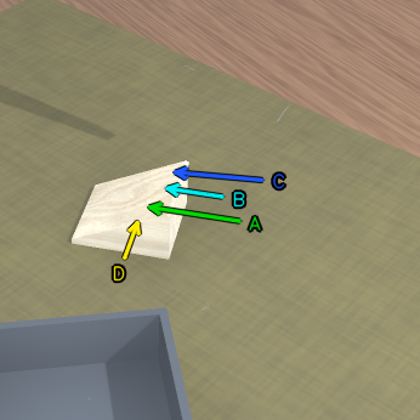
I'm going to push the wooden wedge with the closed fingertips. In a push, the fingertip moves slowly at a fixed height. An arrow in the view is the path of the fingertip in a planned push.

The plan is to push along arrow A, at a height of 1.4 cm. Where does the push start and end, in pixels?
From (239, 220) to (150, 207)

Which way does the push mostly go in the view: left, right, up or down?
left

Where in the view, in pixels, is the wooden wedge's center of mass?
(143, 210)

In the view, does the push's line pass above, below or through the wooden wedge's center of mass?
Through it

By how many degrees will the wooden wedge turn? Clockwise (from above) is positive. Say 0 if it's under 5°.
0
